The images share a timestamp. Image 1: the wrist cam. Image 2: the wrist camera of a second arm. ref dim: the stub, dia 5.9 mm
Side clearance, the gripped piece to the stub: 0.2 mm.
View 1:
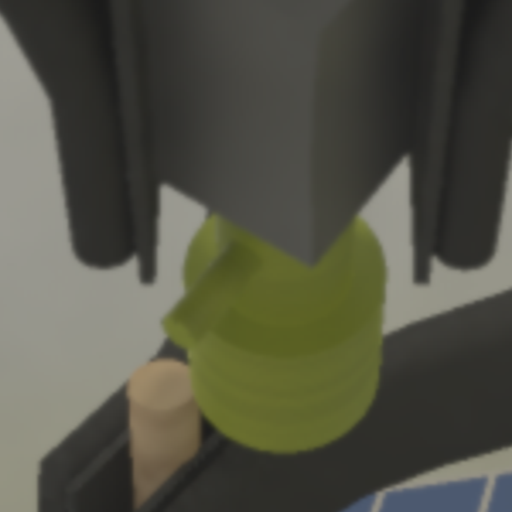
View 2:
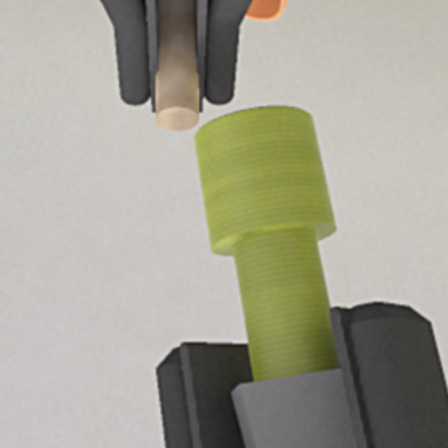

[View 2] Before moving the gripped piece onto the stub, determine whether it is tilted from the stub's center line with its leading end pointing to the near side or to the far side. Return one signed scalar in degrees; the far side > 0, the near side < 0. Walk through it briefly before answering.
If it were straight, the gripped piece would be seen about 58° from end-on
It's seen about 71° from end-on
Its back end leans 71 - 58 = 13° to the far side, so its leading end points to the near side
=> -13
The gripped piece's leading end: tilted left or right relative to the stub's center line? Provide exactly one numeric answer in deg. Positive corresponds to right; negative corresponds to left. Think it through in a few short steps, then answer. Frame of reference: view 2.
Leading end at (253, 128)
30 mm back along its center line: (298, 374)
If it were straight, that would be at (268, 366)
The difference has a component of 33.7 px right
At about 9.06 px/mm, that's 33.7 / 9.06 = 3.7 mm
Its back end leans asin(3.7 / 30) = 7° that way, so its leading end points left
=> -7
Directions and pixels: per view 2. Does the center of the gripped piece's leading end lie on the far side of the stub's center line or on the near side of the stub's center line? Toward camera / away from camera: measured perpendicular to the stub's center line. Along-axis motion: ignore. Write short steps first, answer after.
View 2: leading end at (253, 128), stub at (177, 119)
View 1: leading end at (284, 370), stub at (163, 384)
Let g be the gap along the axis, d the offset away from view 2's camera, and s the offset to the right in view 2
s ≈ 9.8 mm
In view 2 it looks 1.2 mm out along the axis: 0.84 g + 0.54 d - 0.03 s = 1.2
In view 1 it looks 0.6 mm out along the axis: 0.71 g - 0.57 d - 0.42 s = 0.6
Solving: g = 3.9 mm, d = -3.4 mm
=> Near side
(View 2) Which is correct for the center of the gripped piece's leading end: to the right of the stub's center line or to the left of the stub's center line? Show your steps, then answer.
Leading end at (253, 128), stub at (177, 119)
Gap along the axis ≈ 3.9 mm
Pushed straight on, it lands at (251, 102)
Its miss has a component of 74.5 px right
Scale that way ≈ 7.6 px/mm
Offset = 74.5 / 7.6 = 9.8 mm
=> Right
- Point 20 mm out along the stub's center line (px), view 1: (155, 199)
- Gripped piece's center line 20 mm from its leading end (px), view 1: (285, 228)
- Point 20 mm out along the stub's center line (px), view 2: (178, 260)
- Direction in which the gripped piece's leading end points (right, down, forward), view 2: [-0.15, -0.91, 0.39]
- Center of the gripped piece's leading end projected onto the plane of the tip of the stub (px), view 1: (284, 403)
